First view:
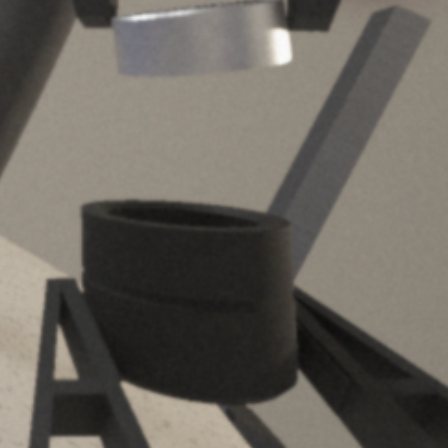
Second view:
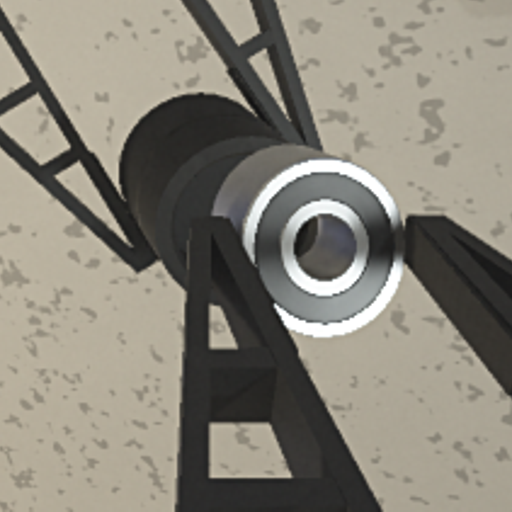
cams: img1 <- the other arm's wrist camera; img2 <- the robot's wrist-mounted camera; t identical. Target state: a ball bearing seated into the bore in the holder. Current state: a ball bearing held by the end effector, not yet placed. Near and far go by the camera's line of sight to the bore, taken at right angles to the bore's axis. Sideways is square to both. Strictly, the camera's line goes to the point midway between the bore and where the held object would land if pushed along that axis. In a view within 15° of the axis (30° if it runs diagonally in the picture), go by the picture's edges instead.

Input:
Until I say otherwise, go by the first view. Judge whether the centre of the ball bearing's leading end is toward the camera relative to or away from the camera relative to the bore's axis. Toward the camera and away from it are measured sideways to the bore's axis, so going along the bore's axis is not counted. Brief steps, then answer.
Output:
The first view: leading end at (199, 65), bore at (179, 213)
The second view: leading end at (289, 227), bore at (244, 223)
Let g be the gap along the axis, d the offset away from the first view's camera, and s the offset to the right in the first view
s ≈ 3.5 mm
In the first view it looks 21.6 mm out along the axis: 0.99 g + 0.14 d = 21.6
In the second view it looks 4.3 mm across the axis (right is positive): -0.59 d - 0.81 s = 4.3
Solving: g = 23.5 mm, d = -12.1 mm
So: toward
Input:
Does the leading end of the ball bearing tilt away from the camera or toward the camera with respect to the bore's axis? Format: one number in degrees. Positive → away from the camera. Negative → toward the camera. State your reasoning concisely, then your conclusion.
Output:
If it were straight, the ball bearing would be seen about 94° from end-on
It's seen about 84° from end-on
Its tail end leans 94 - 84 = 10° toward the camera, so its leading end points away from the camera
So: 10
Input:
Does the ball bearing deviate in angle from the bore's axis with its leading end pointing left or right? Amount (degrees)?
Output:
right, 5 deg
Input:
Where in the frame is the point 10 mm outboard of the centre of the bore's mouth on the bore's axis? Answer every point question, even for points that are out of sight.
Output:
(177, 151)
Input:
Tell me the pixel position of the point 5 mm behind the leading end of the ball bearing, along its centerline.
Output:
(195, 31)
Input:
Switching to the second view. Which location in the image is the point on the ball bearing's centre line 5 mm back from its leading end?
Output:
(309, 238)
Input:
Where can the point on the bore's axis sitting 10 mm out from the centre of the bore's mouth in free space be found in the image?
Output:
(272, 254)
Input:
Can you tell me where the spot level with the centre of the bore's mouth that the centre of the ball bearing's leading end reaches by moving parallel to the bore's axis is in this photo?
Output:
(221, 158)
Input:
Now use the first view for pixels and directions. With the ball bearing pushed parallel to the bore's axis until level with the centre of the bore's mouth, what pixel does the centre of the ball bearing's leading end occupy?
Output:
(204, 226)
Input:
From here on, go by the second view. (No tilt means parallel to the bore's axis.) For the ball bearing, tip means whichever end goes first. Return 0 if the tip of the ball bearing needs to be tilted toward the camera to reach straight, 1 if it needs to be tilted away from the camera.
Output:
0
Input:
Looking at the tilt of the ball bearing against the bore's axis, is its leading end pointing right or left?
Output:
left
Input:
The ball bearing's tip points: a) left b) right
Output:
a
